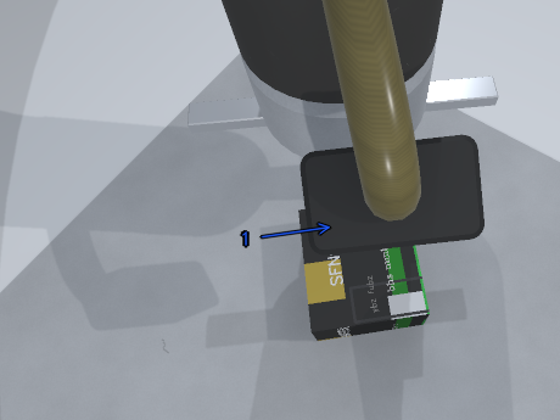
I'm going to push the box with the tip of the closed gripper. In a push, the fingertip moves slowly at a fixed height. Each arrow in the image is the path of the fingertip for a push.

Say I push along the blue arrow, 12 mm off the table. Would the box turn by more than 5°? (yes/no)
yes
